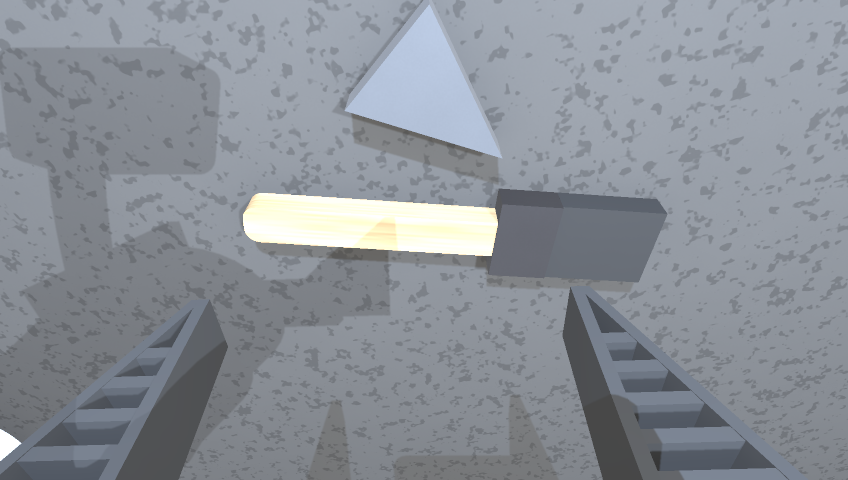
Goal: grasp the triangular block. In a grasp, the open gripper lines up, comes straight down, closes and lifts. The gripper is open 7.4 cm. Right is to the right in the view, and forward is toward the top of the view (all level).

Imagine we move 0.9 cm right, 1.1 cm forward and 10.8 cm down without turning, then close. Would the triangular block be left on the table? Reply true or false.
false

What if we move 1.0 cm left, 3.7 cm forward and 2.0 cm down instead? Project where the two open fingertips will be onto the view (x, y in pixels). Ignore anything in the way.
[158, 122] and [525, 106]

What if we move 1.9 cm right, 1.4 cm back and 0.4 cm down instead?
[317, 352] and [632, 341]

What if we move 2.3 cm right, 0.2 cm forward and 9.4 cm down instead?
[364, 131] and [571, 122]
